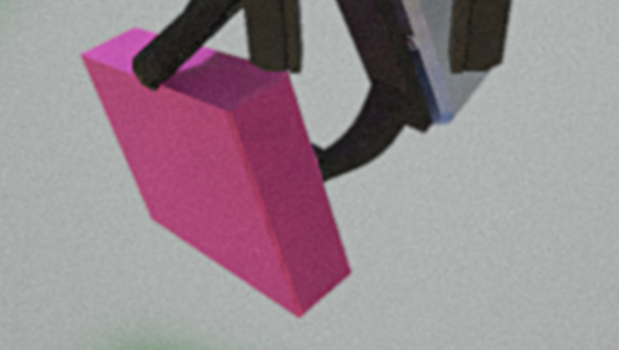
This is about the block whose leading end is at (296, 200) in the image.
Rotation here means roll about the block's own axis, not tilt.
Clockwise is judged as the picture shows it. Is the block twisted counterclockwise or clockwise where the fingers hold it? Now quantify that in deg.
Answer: 16° clockwise
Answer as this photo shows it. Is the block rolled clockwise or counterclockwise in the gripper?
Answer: Clockwise
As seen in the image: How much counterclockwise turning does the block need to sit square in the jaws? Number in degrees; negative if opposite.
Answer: 16
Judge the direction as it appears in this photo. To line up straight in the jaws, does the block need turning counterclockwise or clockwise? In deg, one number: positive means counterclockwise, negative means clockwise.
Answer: 16
